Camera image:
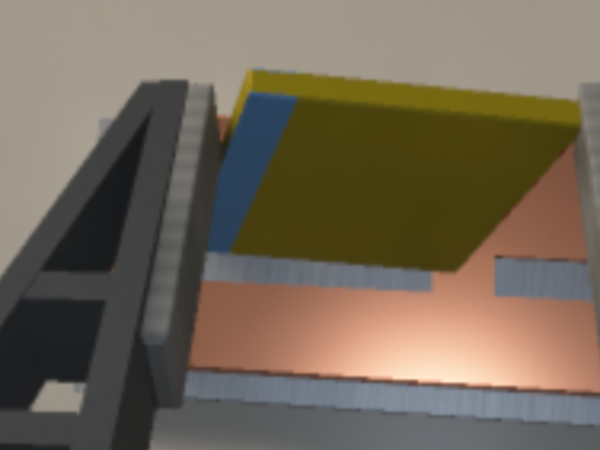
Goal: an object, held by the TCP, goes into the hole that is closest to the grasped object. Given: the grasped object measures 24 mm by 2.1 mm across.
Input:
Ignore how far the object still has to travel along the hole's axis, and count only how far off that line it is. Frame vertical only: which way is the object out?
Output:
Toward the bottom
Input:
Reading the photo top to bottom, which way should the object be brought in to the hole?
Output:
Toward the top
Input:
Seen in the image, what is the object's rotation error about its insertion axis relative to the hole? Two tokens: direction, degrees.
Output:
anticlockwise 2
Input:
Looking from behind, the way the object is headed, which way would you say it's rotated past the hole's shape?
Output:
Counterclockwise.
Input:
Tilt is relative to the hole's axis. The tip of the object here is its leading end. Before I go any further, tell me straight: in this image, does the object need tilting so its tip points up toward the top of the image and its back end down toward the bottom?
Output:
Yes
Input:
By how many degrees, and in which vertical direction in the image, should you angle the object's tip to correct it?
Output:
11° up
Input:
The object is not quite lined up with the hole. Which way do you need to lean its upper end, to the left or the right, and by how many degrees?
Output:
To the left, 17°
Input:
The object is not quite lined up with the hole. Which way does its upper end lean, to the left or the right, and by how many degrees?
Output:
To the right, 17°
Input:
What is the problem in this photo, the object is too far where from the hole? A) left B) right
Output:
B
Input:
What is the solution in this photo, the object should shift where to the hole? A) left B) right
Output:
A
